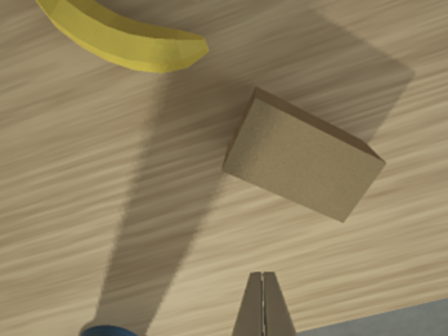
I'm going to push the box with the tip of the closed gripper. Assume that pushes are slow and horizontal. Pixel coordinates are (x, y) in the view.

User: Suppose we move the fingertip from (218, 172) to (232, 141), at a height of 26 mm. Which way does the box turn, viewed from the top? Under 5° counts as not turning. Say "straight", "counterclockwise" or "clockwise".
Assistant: clockwise
